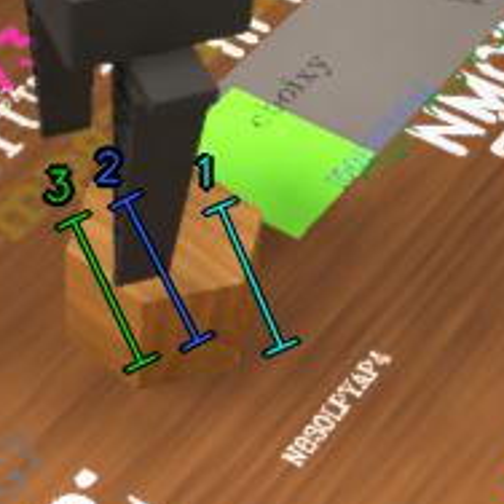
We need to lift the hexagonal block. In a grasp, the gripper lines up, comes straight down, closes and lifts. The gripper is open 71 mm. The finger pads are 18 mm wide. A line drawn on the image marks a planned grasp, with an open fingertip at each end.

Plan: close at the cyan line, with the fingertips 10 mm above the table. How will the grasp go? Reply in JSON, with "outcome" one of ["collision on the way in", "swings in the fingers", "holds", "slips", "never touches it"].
{"outcome": "slips"}
